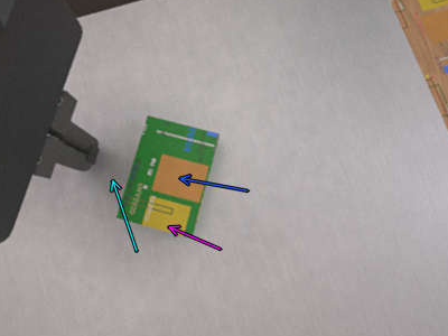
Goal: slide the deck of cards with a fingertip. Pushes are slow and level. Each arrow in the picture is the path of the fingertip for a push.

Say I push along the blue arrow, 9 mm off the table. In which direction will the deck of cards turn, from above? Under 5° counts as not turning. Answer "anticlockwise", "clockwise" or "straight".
straight
